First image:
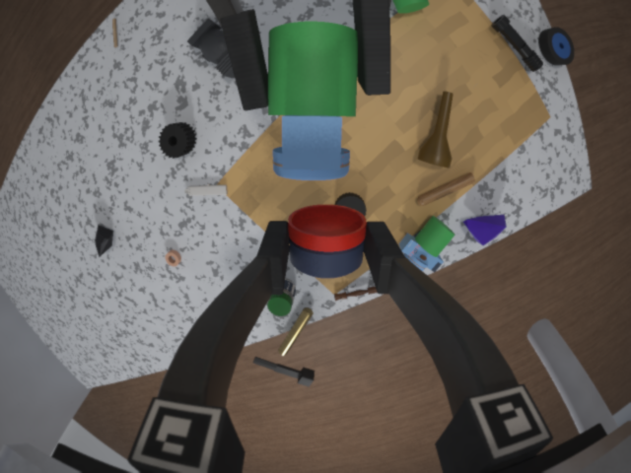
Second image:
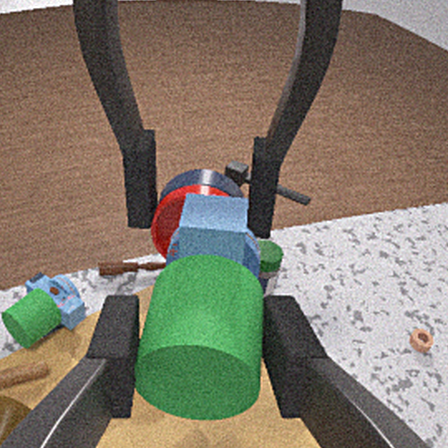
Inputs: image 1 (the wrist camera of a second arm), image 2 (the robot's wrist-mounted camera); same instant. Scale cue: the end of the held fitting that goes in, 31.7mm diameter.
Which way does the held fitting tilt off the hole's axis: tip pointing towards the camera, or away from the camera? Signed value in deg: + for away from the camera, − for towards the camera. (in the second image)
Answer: -3
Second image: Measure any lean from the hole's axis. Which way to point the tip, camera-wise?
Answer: Away from the camera.
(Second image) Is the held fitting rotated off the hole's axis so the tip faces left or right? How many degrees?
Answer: 1° right
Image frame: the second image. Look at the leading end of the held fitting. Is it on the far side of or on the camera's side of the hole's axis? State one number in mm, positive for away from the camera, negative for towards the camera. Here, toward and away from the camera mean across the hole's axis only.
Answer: -14.5
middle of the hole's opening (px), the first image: (327, 218)
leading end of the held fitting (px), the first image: (311, 171)
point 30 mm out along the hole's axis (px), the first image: (328, 159)
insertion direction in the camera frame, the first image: [0.00, 0.87, 0.49]
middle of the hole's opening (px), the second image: (198, 235)
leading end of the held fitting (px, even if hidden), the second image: (214, 249)
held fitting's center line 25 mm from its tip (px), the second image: (208, 299)
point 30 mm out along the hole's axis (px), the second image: (190, 281)
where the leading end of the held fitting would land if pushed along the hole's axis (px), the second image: (219, 208)
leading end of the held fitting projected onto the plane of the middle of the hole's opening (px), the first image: (311, 231)
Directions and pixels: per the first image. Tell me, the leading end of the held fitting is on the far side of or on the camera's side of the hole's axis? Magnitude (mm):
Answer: 14.2 mm to the camera's side
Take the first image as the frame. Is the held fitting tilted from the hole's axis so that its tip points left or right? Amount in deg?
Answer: 1° left
